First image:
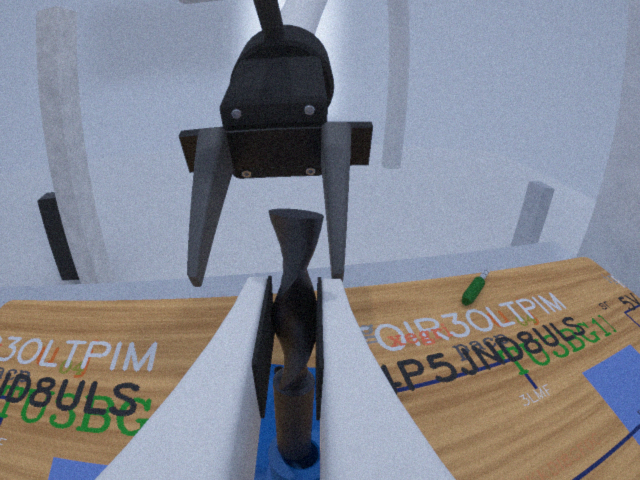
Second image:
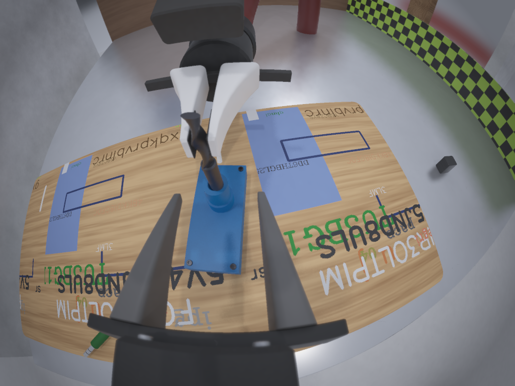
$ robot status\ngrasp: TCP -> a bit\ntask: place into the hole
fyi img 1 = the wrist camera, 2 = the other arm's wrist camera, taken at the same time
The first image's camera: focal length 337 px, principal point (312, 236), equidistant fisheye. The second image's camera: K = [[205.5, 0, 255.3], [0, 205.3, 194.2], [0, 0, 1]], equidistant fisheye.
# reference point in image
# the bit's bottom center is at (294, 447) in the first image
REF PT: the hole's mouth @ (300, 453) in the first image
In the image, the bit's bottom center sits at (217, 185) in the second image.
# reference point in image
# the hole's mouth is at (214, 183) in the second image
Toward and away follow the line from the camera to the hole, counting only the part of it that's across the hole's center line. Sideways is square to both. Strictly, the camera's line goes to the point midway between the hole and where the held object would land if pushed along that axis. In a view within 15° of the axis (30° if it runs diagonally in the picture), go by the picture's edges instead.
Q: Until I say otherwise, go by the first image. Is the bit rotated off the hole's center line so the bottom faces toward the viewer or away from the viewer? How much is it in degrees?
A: toward, 4 deg
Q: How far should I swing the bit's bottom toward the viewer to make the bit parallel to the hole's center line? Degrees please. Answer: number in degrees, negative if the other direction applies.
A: -4
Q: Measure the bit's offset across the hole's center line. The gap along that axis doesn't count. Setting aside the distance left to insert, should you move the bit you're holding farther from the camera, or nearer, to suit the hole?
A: Nearer
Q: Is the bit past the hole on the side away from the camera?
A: Yes
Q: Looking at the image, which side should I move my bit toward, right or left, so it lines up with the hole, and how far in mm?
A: Right, 2 mm
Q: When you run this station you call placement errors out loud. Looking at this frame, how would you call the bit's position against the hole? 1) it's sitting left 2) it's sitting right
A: 1
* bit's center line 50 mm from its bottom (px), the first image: (293, 347)
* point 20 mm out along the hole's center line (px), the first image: (302, 426)
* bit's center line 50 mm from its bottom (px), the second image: (204, 153)
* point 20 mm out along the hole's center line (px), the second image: (210, 171)
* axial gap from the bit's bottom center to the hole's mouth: 0 mm
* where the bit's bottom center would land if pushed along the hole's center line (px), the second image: (217, 185)
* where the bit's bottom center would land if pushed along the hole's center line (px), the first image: (294, 448)
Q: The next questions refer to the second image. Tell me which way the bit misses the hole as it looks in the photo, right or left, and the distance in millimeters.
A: Right, 2 millimeters
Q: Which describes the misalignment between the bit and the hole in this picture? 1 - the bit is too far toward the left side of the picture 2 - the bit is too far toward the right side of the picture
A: 2
